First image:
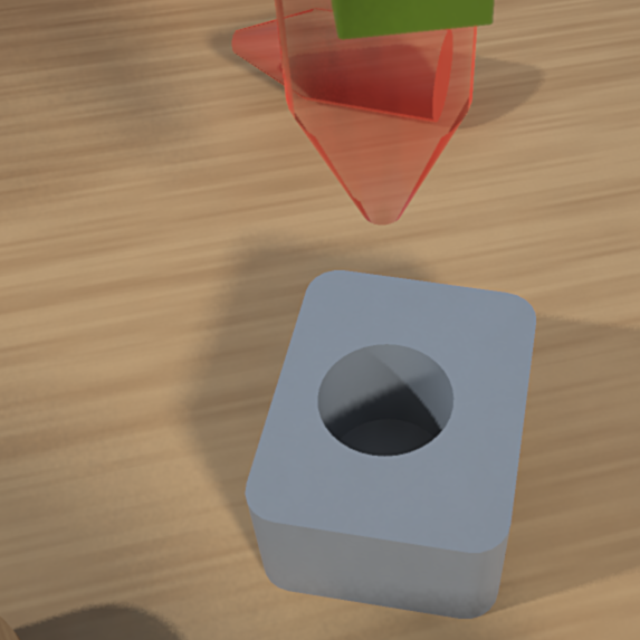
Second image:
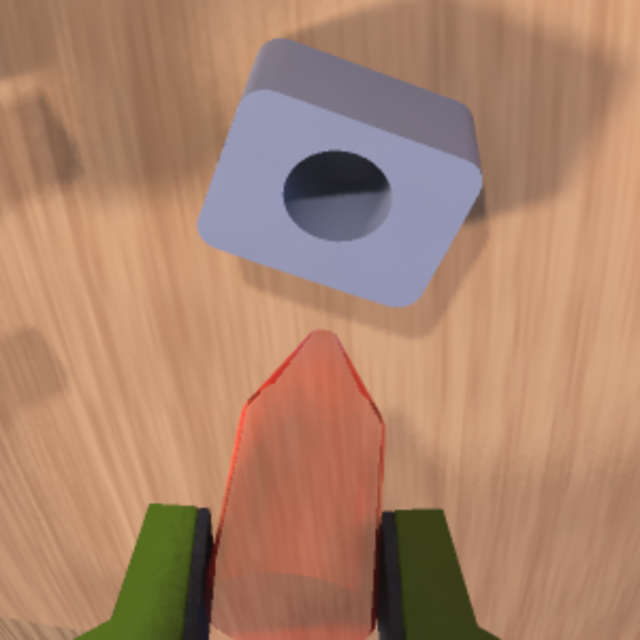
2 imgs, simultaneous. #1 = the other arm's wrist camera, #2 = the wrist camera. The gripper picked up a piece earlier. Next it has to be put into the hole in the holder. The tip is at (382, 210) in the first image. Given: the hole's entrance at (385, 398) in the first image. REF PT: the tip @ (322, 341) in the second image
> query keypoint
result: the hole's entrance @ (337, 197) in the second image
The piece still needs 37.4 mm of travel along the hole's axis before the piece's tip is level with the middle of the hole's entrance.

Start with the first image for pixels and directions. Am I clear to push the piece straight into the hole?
Yes. It's lined up and straight, so push it straight in.
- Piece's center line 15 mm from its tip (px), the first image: (379, 105)
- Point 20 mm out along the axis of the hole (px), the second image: (329, 266)
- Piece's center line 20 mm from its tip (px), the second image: (310, 446)
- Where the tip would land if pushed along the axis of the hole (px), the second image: (339, 198)
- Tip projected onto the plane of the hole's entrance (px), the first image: (386, 396)
